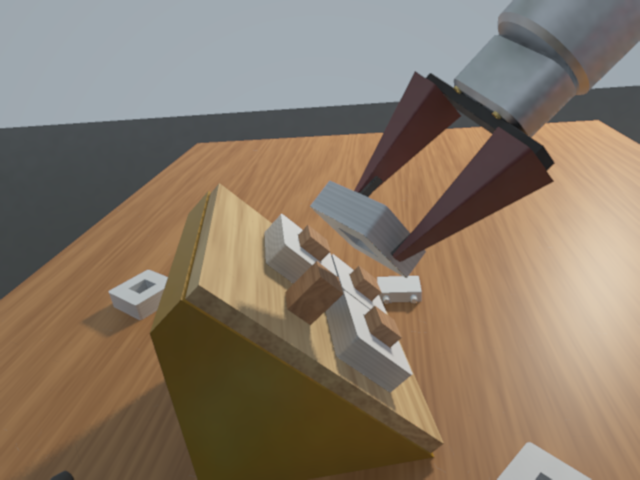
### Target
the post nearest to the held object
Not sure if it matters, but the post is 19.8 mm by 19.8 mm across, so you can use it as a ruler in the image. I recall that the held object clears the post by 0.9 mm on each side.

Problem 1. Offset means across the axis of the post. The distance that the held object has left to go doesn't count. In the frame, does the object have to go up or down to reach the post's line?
It has to go down in the frame.

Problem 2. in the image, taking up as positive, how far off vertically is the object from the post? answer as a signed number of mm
+3.2 mm

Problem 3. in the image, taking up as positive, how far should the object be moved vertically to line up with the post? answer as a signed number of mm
-3.2 mm

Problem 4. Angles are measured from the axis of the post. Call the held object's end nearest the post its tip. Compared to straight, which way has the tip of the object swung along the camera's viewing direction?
Toward the camera

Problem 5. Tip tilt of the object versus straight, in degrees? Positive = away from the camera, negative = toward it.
-19°

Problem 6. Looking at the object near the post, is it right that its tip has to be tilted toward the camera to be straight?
No

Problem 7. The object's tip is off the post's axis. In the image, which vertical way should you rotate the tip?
Up

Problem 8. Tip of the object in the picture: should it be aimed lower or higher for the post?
higher

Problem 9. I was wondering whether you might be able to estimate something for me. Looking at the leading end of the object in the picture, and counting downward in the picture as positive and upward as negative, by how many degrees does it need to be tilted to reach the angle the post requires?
-9°

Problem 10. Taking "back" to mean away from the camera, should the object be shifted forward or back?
back

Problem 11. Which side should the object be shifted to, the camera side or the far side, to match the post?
The far side, 8.0 mm.
